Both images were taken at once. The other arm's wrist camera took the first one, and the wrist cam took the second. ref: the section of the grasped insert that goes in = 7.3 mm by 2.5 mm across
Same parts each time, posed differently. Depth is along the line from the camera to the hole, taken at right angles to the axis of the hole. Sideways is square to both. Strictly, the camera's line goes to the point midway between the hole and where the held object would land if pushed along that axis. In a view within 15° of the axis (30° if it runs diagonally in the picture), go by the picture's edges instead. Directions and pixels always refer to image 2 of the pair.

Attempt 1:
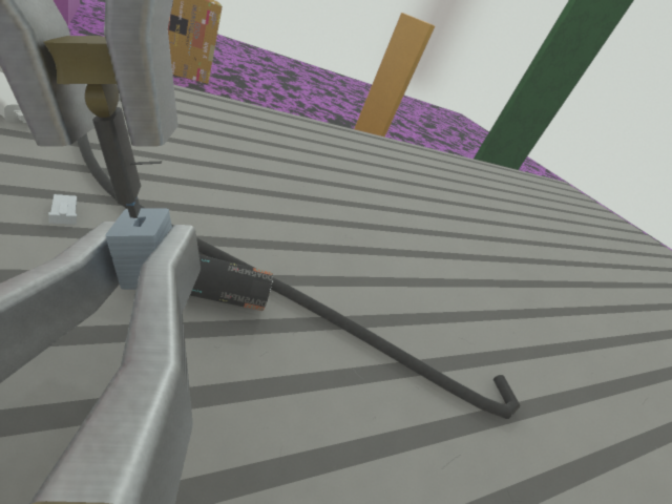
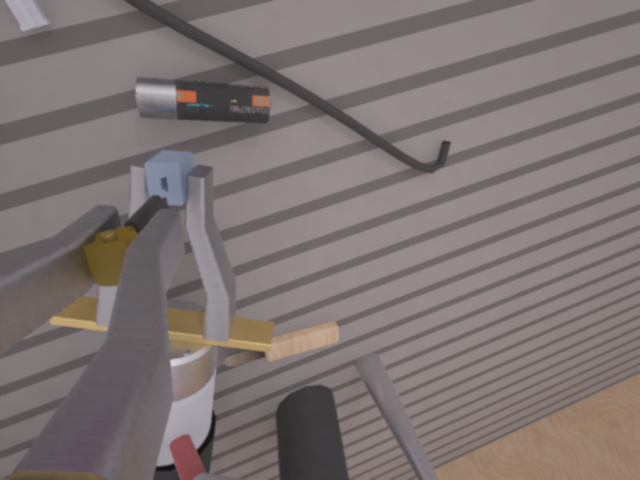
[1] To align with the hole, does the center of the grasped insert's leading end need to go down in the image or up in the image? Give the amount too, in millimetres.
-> up, 7.2 mm

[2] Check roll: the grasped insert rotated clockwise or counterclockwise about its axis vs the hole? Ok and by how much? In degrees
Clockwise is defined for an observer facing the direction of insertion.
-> counterclockwise, 7°

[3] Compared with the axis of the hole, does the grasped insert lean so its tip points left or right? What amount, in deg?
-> right, 1°

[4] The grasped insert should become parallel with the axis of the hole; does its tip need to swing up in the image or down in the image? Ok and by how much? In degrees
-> down, 2°
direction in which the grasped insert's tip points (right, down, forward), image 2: [0.00, -0.49, 0.87]

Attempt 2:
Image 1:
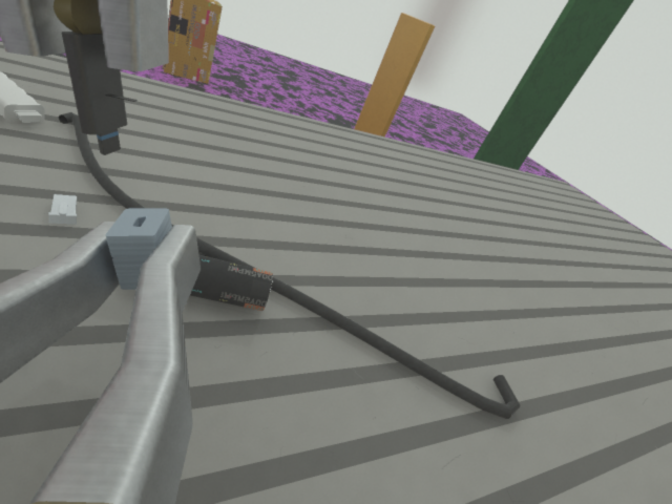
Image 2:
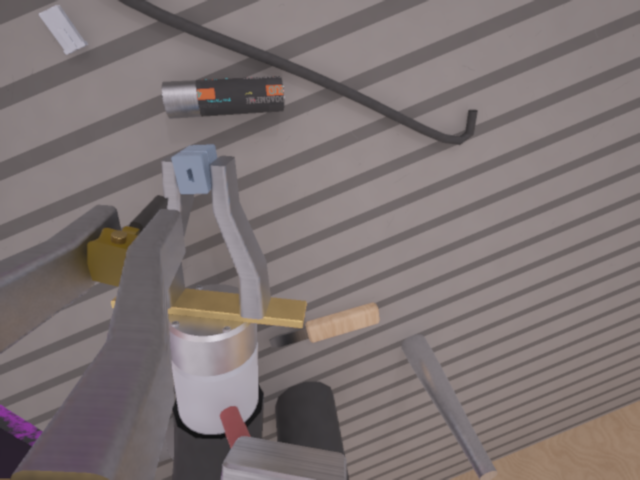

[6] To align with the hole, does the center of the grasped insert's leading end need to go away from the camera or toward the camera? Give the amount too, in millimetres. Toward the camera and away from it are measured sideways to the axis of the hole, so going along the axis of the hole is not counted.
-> toward, 4.4 mm

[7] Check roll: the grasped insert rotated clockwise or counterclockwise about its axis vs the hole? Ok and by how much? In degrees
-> clockwise, 21°

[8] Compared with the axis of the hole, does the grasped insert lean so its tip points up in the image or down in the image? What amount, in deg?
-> up, 4°

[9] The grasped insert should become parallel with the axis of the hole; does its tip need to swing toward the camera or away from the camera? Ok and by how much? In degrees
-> toward, 3°
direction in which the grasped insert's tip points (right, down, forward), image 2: [0.00, -0.49, 0.87]

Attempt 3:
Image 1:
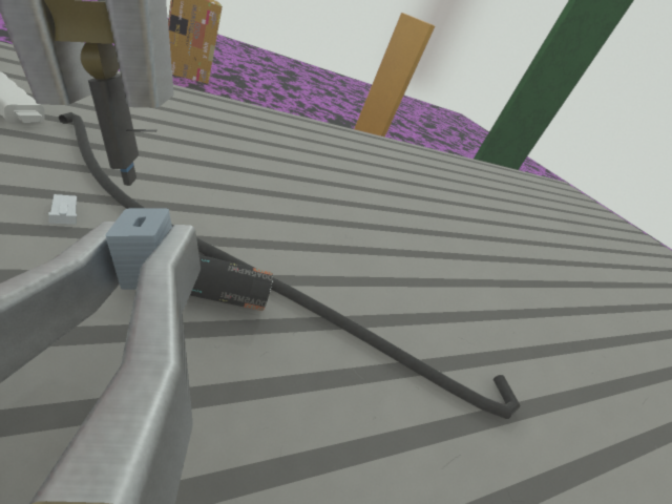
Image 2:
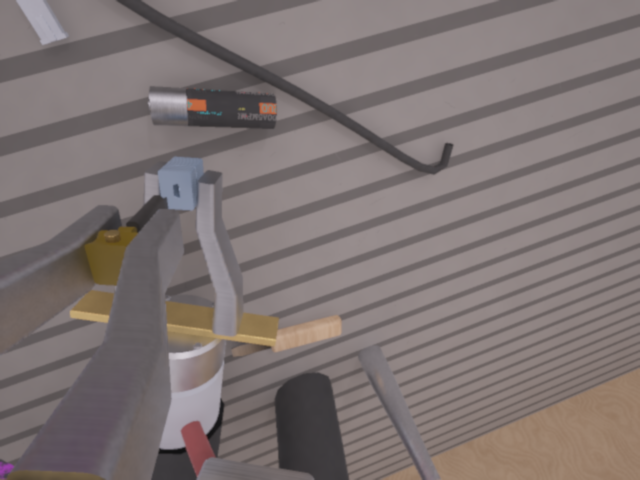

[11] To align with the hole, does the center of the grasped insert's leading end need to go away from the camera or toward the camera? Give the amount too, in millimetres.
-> 0.0 mm

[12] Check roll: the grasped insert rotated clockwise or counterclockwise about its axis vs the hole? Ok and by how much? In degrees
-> 0°

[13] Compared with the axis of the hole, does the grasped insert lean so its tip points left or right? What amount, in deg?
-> 0°

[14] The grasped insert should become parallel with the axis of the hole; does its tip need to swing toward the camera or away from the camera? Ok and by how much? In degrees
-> 0°
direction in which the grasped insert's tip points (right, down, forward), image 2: [0.00, -0.49, 0.87]
